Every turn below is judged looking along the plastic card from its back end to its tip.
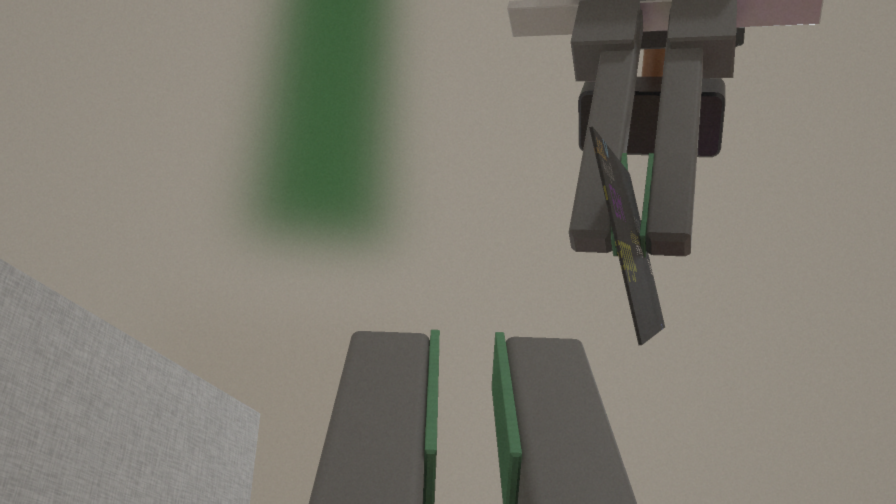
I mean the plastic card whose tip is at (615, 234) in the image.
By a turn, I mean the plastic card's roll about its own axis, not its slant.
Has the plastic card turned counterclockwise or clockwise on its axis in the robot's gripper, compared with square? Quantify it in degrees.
Clockwise, 15°
